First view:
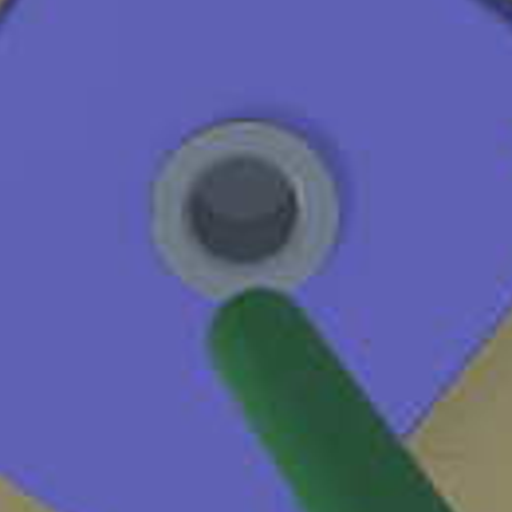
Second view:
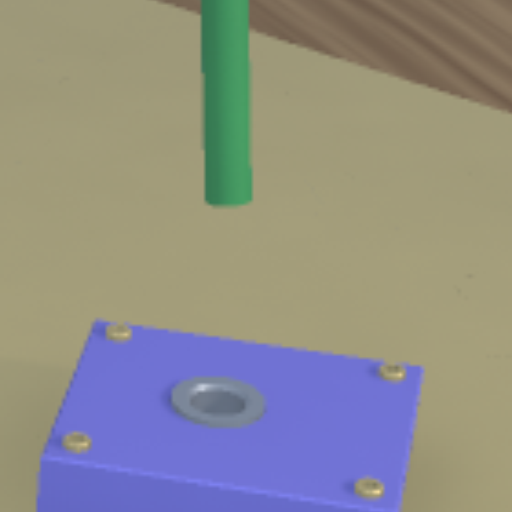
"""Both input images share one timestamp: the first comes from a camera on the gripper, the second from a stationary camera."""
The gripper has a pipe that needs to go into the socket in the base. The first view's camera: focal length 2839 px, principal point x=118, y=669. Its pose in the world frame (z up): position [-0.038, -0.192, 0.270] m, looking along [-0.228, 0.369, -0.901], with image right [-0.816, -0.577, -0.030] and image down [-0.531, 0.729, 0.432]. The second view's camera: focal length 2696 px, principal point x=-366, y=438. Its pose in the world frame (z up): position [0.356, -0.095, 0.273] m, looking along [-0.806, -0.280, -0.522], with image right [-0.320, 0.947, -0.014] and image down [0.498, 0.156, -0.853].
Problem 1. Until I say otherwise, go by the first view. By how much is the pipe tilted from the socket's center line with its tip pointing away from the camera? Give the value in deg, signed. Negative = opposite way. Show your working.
Tip at x=258, y=338
30 mm back along its center line: x=342, y=462
If it were straight, that would be at x=264, y=481
The difference has a component of 12.5 px closer to the camera
At about 13.6 px/mm, that's 12.5 / 13.6 = 0.9 mm
Its rear end leans asin(0.9 / 30) = 2° that way, so its tip points farther from the camera
=> 2
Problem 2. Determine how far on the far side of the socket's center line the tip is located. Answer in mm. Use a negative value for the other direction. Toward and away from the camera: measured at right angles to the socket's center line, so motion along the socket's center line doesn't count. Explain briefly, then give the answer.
The first view: tip at x=258, y=338, socket at x=244, y=213
The second view: tip at x=228, y=199, socket at x=218, y=399
Let g be the gap along the axis, d the offset away from the first view's camera, and s the offset to the right in the first view
s ≈ 0.7 mm
In the first view it looks 9.6 mm out along the axis: 0.28 g + 0.96 d = 9.6
In the second view it looks 35.3 mm out along the axis: 0.87 g + 0.28 d + 0.42 s = 35.3
Solving: g = 40.9 mm, d = -1.9 mm
=> -1.9
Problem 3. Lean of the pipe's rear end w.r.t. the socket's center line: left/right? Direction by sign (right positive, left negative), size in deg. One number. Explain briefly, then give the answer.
Tip at x=258, y=338
30 mm back along its center line: x=342, y=462
If it were straight, that would be at x=264, y=481
The difference has a component of 78.4 px right
At about 14.63 px/mm, that's 78.4 / 14.63 = 5.4 mm
Its rear end leans asin(5.4 / 30) = 10° that way, so its tip points left
=> 10
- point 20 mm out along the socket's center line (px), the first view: x=246, y=281
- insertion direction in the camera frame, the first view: [0.03, -0.43, 0.90]
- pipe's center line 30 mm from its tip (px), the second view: x=225, y=34
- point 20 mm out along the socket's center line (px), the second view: x=229, y=304
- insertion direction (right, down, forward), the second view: [0.01, 0.85, 0.52]
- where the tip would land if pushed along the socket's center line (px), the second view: x=206, y=399
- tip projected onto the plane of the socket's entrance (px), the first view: x=251, y=190
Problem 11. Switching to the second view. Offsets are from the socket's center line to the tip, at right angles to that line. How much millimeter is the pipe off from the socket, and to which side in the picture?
2.2 mm to the left
